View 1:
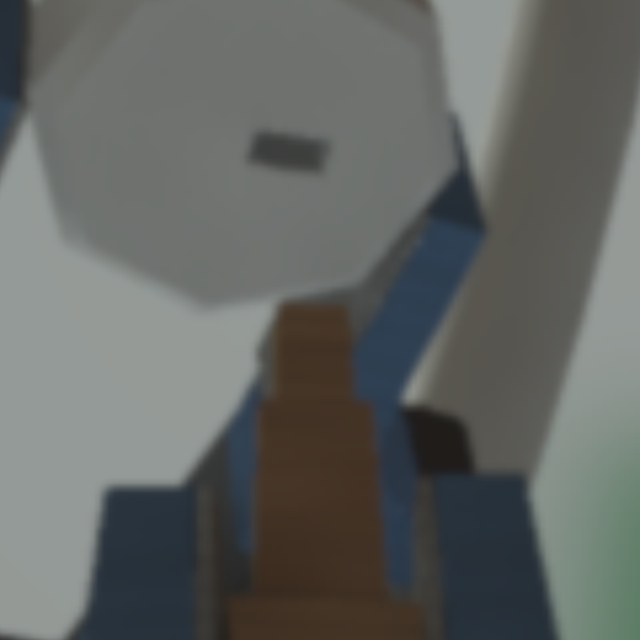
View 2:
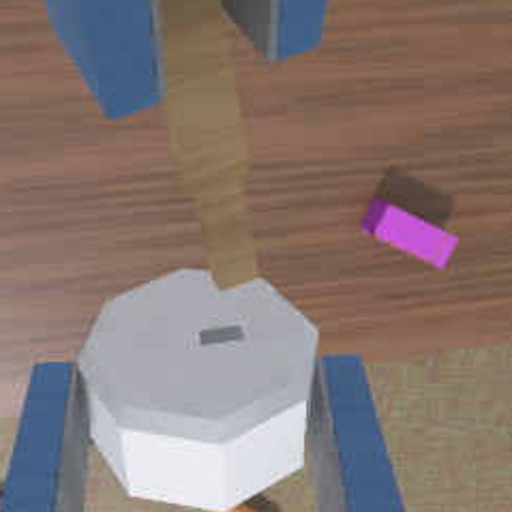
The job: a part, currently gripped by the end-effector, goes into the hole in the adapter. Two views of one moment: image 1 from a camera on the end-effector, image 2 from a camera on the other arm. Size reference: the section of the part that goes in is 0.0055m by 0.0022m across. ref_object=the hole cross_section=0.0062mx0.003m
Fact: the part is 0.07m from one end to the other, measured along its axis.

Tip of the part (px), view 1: (311, 314)
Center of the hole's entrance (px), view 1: (290, 153)
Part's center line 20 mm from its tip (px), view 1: (315, 462)
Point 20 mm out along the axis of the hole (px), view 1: (324, 297)
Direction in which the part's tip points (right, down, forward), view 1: [-0.05, -0.40, 0.92]
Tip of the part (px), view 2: (236, 281)
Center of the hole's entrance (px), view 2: (221, 333)
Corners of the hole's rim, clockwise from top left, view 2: (197, 329), (240, 323), (245, 337), (201, 344)
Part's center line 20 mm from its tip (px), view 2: (208, 142)
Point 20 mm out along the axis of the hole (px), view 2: (218, 220)
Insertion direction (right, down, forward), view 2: [0.02, 0.81, 0.59]
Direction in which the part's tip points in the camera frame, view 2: [0.18, 0.83, 0.53]
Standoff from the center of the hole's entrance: 14.1 mm
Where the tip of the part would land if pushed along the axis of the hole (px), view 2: (237, 359)
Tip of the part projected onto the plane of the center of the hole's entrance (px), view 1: (288, 213)
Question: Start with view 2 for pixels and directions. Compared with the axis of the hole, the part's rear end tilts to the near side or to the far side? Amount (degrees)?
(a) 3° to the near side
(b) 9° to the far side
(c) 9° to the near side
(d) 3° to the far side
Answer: d
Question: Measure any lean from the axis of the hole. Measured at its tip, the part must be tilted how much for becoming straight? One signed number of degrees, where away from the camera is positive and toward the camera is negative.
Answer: +3°
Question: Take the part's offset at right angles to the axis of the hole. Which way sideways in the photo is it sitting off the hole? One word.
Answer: right
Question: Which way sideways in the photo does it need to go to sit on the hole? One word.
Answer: left
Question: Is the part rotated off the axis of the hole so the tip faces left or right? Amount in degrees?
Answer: 9° right
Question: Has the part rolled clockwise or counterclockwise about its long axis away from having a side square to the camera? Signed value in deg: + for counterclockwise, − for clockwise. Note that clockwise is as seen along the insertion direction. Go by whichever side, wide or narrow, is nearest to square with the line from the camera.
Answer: 14
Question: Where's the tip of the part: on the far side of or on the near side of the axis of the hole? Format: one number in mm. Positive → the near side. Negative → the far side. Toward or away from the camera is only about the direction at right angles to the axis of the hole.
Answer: 5.1
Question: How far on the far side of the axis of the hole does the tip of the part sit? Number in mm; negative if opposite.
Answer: -5.1
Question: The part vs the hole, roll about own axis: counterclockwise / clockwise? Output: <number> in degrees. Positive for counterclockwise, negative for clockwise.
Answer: 10
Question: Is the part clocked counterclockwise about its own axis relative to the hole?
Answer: Yes
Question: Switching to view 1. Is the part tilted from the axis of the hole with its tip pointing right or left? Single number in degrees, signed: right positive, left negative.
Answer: 5
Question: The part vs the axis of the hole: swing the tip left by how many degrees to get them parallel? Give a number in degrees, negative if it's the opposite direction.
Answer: 5
